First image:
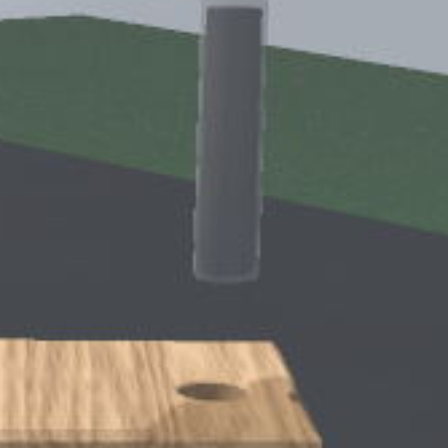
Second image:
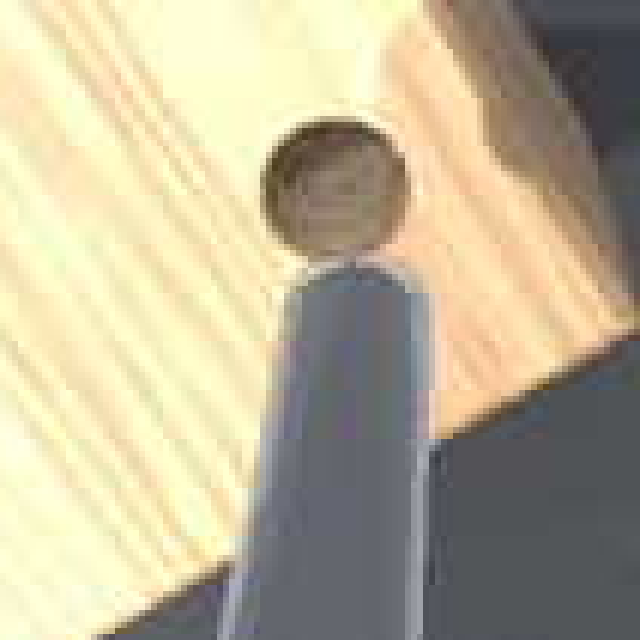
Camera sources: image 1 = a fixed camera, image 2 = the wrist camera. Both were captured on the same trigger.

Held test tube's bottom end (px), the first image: (226,277)
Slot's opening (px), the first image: (213,390)
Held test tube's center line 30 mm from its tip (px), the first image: (232,64)
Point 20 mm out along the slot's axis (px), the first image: (223,250)
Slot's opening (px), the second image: (336,193)
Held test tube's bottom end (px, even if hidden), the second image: (358,313)
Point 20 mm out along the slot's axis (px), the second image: (333,307)
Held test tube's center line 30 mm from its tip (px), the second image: (331,546)
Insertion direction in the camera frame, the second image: [0.05, -0.50, 0.86]
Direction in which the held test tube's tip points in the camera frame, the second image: [0.10, -0.50, 0.86]
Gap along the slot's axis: 16.8 mm
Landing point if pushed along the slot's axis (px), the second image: (357,218)
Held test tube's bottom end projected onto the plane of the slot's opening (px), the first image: (217,394)

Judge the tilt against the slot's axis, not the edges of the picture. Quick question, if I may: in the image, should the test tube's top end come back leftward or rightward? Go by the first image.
It should come back 2° rightward.

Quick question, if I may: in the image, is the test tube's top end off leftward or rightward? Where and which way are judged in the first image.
It is off 2° leftward.

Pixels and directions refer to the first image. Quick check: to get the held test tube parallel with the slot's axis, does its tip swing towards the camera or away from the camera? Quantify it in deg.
Away, 1 degree

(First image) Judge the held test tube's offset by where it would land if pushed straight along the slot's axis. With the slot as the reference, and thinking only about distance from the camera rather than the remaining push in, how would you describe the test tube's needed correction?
Further from the camera
